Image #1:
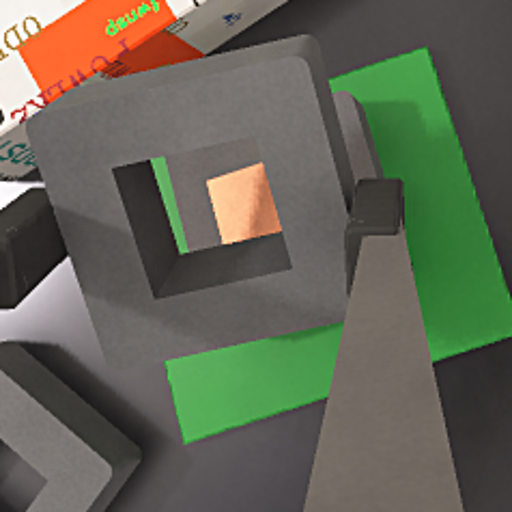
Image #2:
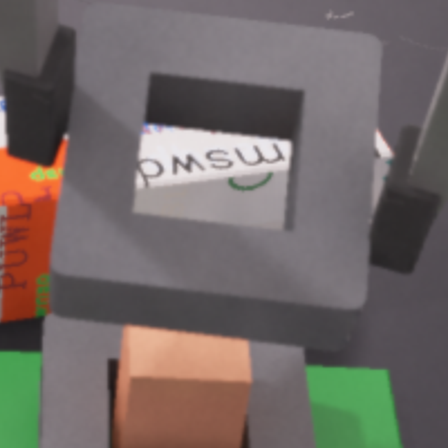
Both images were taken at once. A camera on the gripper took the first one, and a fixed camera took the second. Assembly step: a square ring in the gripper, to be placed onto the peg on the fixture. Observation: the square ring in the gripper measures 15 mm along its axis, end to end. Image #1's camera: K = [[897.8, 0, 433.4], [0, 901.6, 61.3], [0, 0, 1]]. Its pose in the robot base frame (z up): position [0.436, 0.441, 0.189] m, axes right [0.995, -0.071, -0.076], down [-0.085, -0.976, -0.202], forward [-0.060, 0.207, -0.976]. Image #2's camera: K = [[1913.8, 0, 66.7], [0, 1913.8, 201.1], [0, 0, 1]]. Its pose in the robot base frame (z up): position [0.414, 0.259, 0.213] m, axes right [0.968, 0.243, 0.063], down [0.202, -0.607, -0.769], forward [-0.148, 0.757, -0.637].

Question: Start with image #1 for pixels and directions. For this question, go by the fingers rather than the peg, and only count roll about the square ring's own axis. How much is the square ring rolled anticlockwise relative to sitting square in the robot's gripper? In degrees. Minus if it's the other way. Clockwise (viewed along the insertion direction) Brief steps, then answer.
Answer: Across its leading end, its midline runs from (102, 208) to (347, 153)
Square in the fingers, that would run from (97, 185) to (351, 176)
So it's rolled about 11° anticlockwise
So: 11
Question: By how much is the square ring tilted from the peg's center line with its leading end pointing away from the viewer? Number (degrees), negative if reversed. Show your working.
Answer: Leading end at (224, 181)
10 mm back along its center line: (210, 206)
If it were straight, that would be at (203, 175)
The difference has a component of 12.2 px toward the viewer
At about 6.91 px/mm, that's 12.2 / 6.91 = 1.8 mm
Its rear end leans asin(1.8 / 10) = 10° that way, so its leading end points away from the viewer
So: 10
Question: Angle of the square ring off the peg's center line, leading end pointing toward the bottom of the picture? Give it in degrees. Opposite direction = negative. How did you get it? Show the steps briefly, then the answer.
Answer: Leading end at (224, 181)
10 mm back along its center line: (210, 206)
If it were straight, that would be at (203, 175)
The difference has a component of 28.7 px toward the bottom of the picture
At about 7.29 px/mm, that's 28.7 / 7.29 = 3.9 mm
Its rear end leans asin(3.9 / 10) = 23° that way, so its leading end points toward the top of the picture
So: -23
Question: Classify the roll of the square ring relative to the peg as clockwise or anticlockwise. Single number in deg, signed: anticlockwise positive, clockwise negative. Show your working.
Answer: Across its leading end, its midline runs from (102, 208) to (347, 153)
Matched to the peg, that would run from (106, 220) to (344, 141)
So it's rolled about 6° clockwise
So: -6
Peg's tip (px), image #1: (262, 211)
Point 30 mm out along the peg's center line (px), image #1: (206, 202)
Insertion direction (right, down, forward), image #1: [0.08, 0.20, 0.98]
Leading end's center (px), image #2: (210, 199)
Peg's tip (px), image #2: (188, 336)
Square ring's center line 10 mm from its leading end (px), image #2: (217, 166)
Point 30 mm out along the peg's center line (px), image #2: (212, 164)
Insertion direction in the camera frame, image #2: [-0.06, 0.77, 0.64]
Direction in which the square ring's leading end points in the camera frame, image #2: [-0.02, 0.42, 0.91]
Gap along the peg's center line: 21.4 mm
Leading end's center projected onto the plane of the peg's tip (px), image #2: (193, 318)
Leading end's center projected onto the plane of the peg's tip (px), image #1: (261, 190)
